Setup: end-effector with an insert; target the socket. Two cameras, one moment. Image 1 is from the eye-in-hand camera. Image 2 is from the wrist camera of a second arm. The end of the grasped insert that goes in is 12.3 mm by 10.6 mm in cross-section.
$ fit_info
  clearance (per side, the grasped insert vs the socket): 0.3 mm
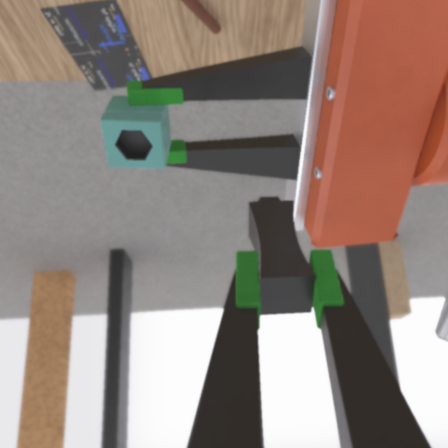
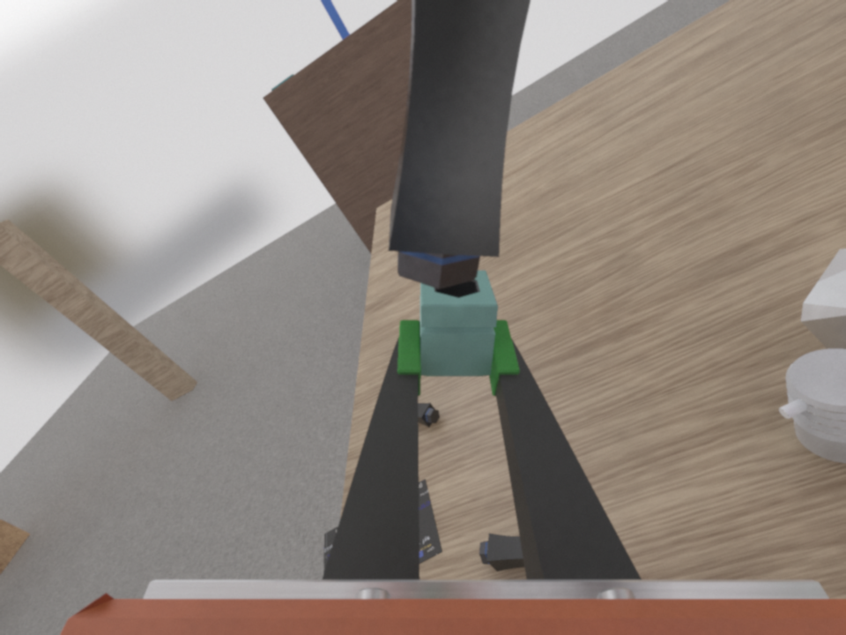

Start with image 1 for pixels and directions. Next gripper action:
Swing the insert's rear end 2 degrees left and 5 degrees away from the camera, pivoting on its tip. Shift the insert 49.1 mm left and 1.6 mm toward the camera. Then push it straight in.
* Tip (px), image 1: (268, 209)
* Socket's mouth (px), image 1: (133, 145)
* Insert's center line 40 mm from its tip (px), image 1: (284, 286)
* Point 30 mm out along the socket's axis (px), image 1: (117, 190)
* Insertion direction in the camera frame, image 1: [-0.04, -0.66, 0.75]
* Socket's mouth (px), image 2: (456, 285)
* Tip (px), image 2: (435, 268)
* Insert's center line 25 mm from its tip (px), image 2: (458, 59)
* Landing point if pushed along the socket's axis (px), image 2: (431, 412)
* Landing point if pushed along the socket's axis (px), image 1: (264, 168)
